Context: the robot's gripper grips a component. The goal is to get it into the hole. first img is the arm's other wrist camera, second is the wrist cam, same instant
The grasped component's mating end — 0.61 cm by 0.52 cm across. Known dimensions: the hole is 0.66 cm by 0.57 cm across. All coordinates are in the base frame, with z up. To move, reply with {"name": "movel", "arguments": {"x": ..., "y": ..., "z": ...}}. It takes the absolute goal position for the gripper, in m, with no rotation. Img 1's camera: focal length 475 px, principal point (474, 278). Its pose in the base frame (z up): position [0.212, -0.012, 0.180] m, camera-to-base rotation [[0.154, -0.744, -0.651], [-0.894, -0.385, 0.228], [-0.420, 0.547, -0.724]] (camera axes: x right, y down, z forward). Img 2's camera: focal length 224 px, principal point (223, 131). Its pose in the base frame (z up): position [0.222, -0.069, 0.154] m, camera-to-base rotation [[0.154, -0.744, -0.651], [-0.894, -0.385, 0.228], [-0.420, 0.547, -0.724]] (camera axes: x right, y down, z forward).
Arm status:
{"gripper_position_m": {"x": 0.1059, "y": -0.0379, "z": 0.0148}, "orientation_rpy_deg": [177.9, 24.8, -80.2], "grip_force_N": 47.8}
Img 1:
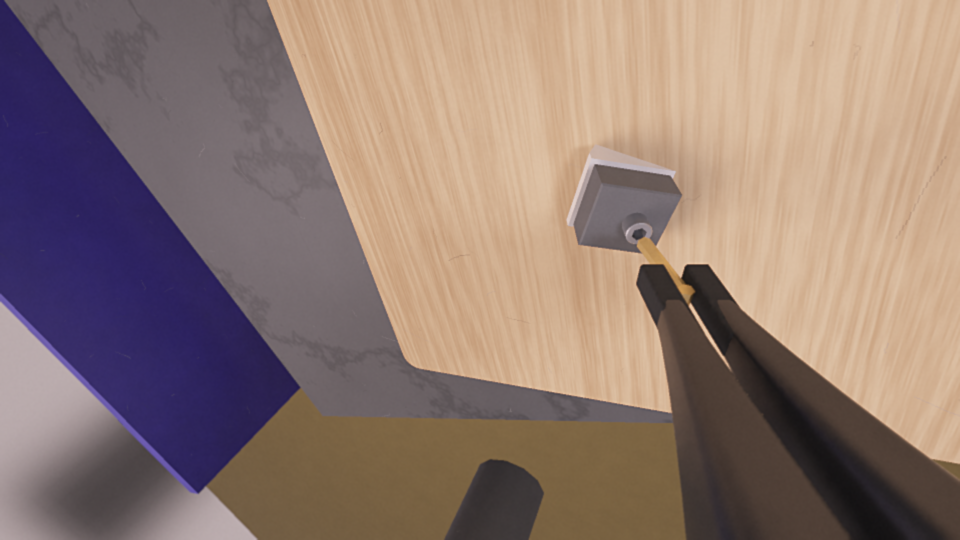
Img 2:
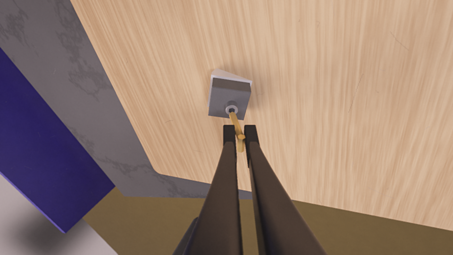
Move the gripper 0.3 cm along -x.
{"name": "movel", "arguments": {"x": 0.1029, "y": -0.0379, "z": 0.0148}}

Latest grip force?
47.8 N

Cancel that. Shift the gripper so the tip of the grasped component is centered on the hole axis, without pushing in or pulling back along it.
{"name": "movel", "arguments": {"x": 0.1058, "y": -0.0377, "z": 0.0149}}
